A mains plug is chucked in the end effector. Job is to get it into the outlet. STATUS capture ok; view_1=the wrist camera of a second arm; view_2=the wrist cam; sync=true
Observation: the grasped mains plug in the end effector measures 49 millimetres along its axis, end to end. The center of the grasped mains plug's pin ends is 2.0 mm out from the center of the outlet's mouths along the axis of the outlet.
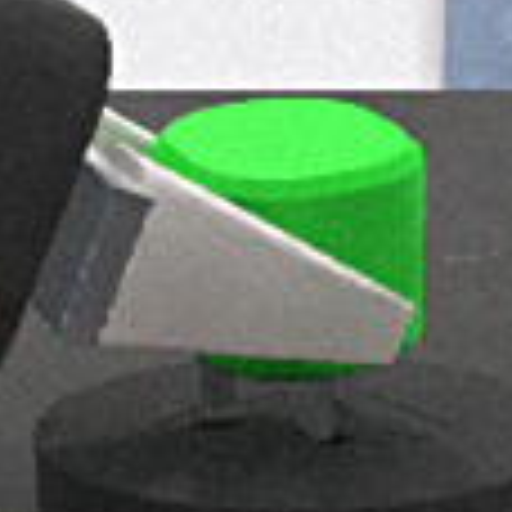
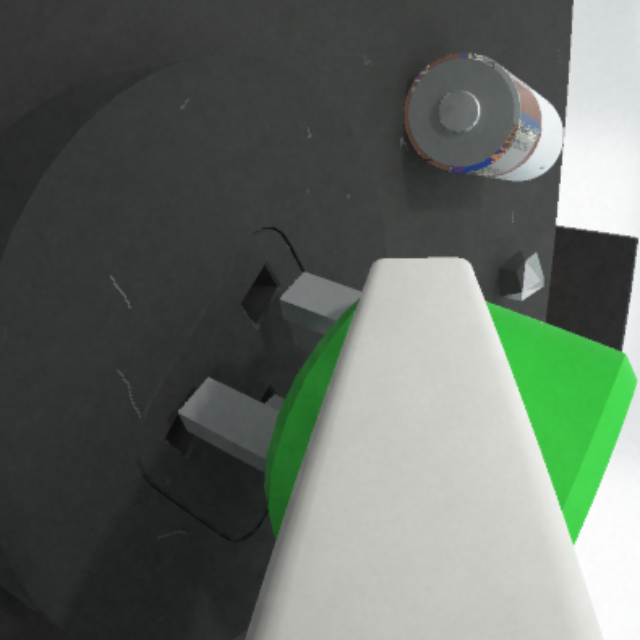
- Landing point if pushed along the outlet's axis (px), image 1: [295, 423]
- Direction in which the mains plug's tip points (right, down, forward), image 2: [-0.88, -0.36, 0.30]
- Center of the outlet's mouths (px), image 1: [302, 425]
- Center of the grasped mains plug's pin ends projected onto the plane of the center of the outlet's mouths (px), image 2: [249, 385]
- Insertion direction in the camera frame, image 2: [-0.91, -0.19, 0.36]

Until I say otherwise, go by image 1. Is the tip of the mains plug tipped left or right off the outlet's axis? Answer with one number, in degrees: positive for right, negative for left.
1
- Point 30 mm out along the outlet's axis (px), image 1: [300, 252]

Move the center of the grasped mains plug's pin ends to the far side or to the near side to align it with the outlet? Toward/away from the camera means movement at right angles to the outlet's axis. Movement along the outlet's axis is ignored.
Near side
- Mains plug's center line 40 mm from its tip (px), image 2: [512, 501]
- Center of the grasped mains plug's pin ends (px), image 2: [259, 387]

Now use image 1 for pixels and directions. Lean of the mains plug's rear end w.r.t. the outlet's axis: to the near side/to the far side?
Near side

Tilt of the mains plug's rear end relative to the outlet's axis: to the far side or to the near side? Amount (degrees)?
Near side, 10 deg
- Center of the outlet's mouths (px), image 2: [254, 391]

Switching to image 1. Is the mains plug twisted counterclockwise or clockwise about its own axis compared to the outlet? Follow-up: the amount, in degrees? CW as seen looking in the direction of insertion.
Clockwise, 10 deg

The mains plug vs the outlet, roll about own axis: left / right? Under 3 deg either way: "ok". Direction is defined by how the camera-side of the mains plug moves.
Left
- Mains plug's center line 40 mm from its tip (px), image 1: [286, 190]
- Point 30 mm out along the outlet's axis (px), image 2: [438, 436]
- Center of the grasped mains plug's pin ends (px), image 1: [295, 412]

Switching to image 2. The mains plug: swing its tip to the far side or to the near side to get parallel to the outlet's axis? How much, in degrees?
Far side, 4 deg

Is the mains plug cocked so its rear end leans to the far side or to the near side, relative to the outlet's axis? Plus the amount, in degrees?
Far side, 4 deg
